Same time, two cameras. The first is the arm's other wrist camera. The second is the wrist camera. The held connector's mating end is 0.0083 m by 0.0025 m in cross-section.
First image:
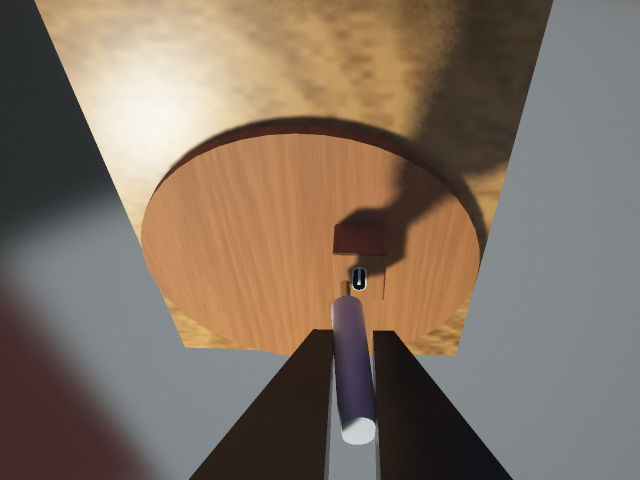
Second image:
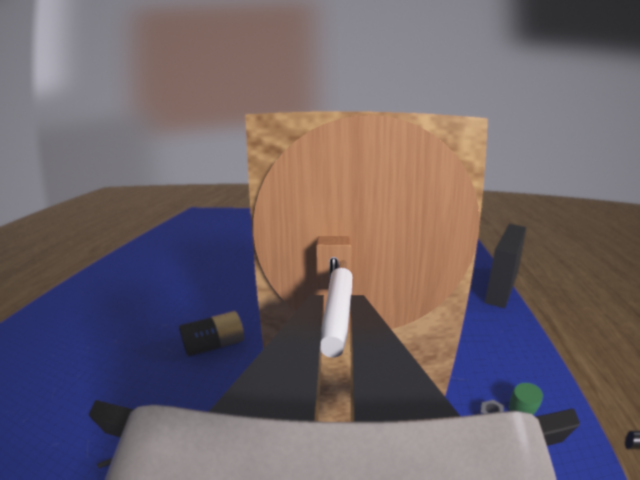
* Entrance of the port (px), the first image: (359, 279)
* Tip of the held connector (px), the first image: (345, 291)
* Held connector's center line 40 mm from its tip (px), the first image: (358, 427)
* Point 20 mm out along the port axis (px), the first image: (358, 345)
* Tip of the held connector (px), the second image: (343, 268)
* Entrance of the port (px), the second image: (333, 268)
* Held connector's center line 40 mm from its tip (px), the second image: (332, 345)
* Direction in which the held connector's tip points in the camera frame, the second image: [0.14, -0.48, 0.86]
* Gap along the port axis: 3 mm
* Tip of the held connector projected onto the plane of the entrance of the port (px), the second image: (342, 265)
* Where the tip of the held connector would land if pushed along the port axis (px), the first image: (345, 281)
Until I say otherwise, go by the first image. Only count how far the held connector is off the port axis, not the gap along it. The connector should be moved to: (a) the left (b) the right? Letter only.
b
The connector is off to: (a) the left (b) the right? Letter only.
a
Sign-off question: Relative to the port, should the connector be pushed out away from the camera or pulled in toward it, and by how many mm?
In toward the camera, 1 mm
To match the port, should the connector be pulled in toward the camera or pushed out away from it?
Pulled in
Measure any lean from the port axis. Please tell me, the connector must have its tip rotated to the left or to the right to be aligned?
To the right.
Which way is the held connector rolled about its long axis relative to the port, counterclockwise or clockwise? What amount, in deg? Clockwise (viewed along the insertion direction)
0.0 degrees
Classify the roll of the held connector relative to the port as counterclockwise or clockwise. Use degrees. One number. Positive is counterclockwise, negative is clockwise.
0.0
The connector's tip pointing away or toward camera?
away
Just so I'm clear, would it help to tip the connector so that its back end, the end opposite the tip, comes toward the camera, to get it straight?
No
